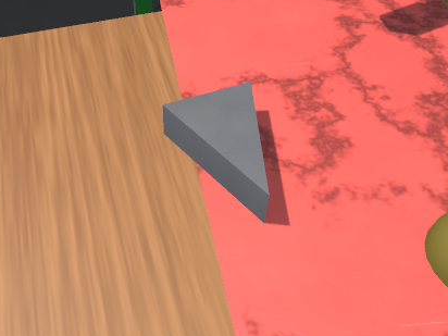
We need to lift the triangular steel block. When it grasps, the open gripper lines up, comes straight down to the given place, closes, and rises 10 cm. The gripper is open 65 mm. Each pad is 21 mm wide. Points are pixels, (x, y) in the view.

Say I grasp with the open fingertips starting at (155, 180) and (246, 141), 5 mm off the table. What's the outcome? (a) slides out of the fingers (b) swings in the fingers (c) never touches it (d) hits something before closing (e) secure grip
d
